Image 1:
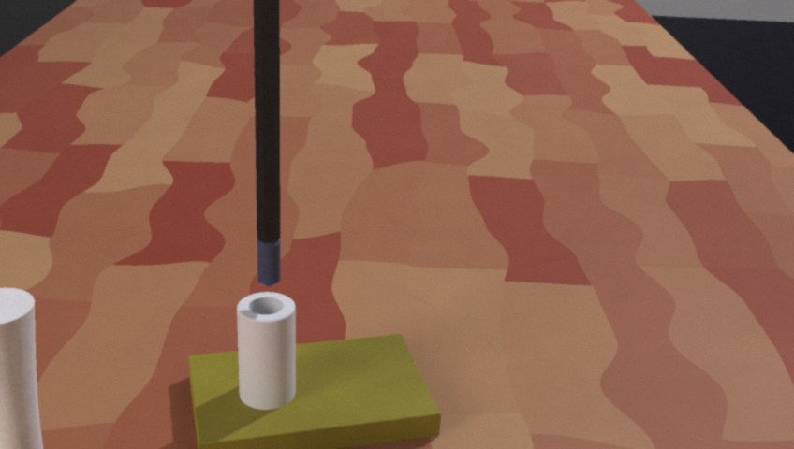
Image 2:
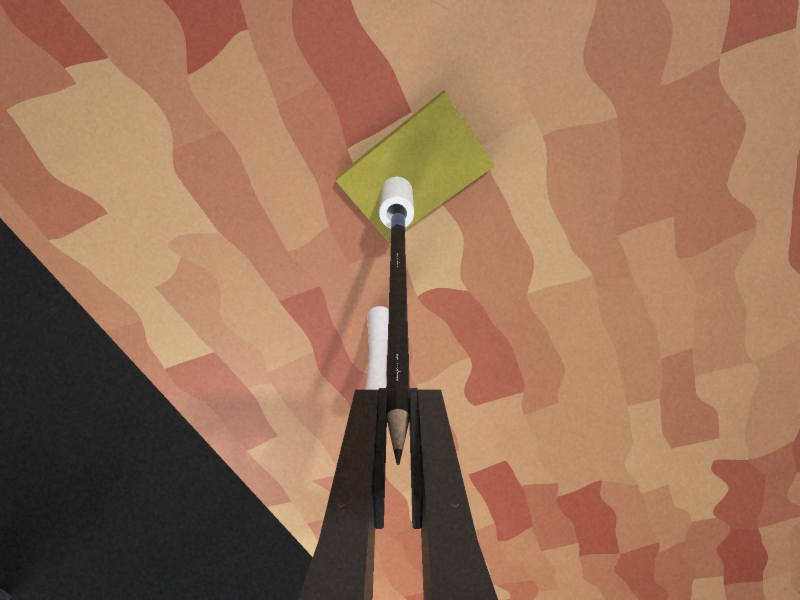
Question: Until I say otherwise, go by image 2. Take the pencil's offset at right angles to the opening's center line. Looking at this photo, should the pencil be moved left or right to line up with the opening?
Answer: It should be moved left.
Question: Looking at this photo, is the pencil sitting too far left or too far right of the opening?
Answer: It's sitting too far right.
